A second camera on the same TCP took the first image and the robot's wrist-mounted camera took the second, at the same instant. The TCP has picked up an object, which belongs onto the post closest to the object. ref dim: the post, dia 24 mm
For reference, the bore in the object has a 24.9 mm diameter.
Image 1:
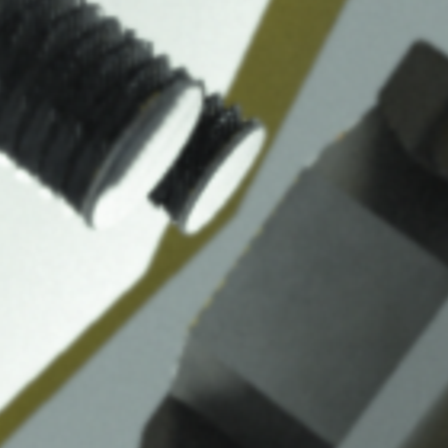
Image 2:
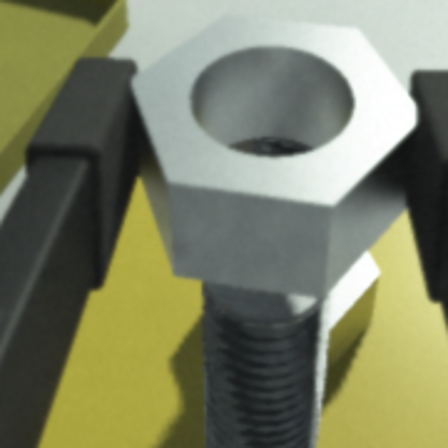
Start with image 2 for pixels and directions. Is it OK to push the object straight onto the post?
Yes. It's lined up and straight, so guide it straight on.

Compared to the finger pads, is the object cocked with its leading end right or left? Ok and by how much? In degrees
0 degrees
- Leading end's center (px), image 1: [270, 248]
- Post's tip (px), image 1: [149, 159]
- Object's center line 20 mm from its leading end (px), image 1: [403, 346]
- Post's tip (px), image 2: [267, 265]
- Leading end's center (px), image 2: [269, 191]
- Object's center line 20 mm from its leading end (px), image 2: [272, 99]
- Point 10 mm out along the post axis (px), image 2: [268, 228]
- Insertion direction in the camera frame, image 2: [-0.03, 0.81, 0.58]
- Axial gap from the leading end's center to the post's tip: 19.1 mm
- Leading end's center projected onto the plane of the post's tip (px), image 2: [267, 265]
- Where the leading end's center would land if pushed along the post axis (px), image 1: [149, 159]
